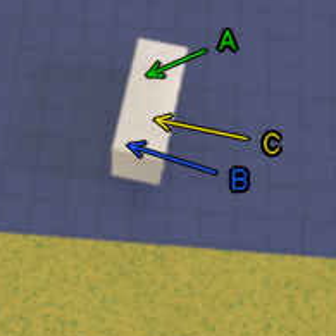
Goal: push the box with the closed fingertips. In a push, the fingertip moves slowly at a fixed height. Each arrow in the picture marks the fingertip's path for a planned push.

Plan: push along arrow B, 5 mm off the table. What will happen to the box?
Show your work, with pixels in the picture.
The push goes from (215, 172) to (129, 145).
In the picture, it goes mostly left.
The center of mass is at (148, 112). Projected to the push's height, it's at (147, 122).
The push's line passes below the center of mass.
Pushing left, below the center of mass, turns it clockwise.
Answer: It slides, and turns clockwise by about 30° (seen from above).
